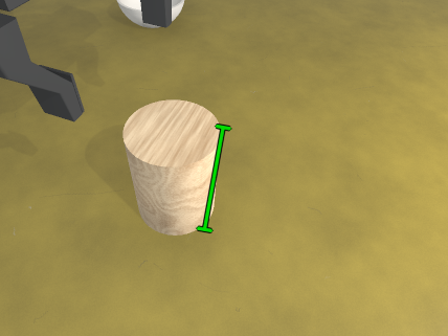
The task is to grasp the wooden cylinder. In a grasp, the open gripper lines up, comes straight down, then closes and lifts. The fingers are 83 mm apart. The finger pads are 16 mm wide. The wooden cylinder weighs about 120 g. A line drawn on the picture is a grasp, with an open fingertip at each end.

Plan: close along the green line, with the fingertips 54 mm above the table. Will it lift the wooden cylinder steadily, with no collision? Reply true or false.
false
